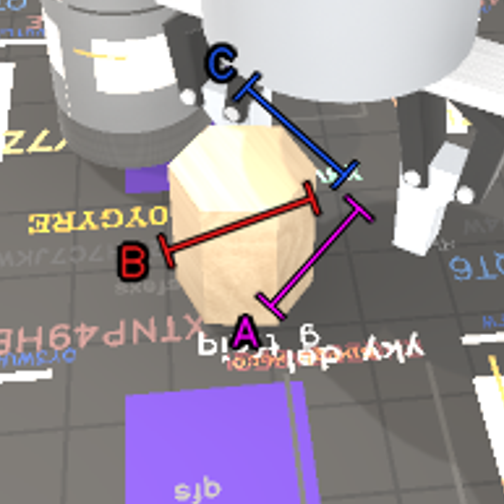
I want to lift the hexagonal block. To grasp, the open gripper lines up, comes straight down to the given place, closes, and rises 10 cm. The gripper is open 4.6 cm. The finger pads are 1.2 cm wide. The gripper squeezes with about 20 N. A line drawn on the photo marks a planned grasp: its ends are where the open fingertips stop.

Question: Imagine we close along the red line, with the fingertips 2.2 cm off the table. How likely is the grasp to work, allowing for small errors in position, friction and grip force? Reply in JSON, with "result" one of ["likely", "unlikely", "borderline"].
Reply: {"result": "likely"}
